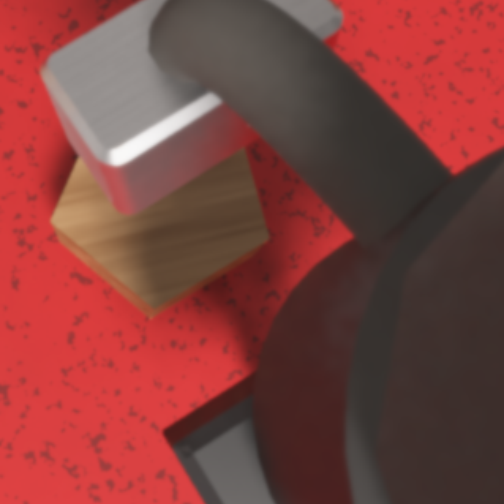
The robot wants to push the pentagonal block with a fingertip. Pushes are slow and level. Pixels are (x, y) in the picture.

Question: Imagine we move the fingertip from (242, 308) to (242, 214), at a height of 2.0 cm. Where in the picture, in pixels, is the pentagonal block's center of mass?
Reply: (159, 208)

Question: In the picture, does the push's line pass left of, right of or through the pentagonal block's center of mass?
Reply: Right of it

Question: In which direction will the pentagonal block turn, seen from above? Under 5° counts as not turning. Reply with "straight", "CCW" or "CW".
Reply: CCW
